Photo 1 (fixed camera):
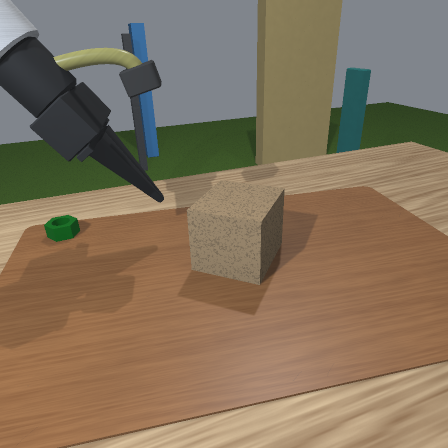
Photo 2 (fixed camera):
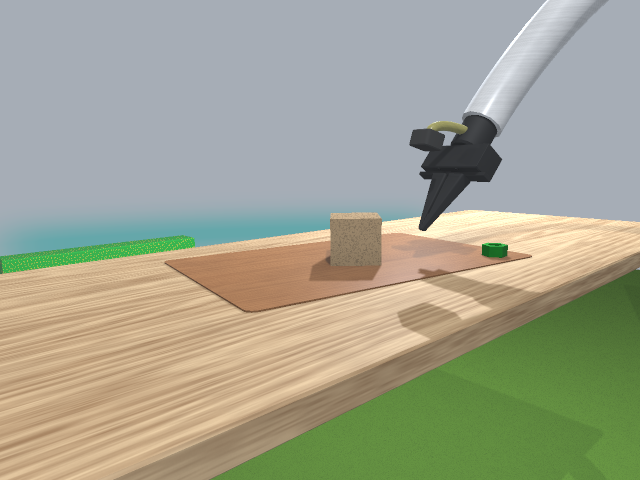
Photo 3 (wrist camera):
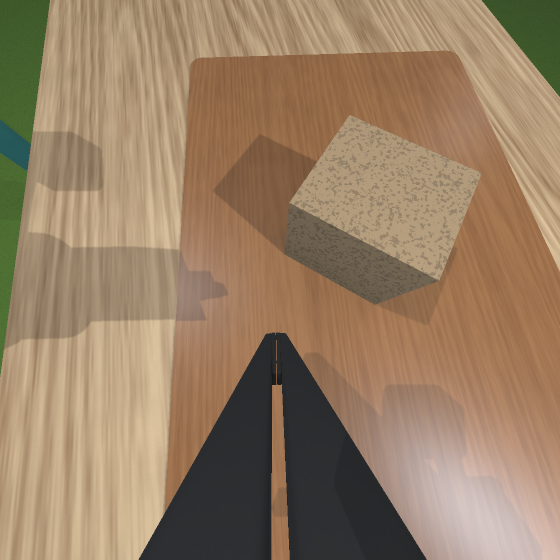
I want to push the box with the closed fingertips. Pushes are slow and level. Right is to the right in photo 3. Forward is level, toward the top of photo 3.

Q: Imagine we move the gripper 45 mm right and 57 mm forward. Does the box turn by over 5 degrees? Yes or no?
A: No

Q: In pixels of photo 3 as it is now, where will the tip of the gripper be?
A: (352, 237)

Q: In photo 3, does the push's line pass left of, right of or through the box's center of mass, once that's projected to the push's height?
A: Through it
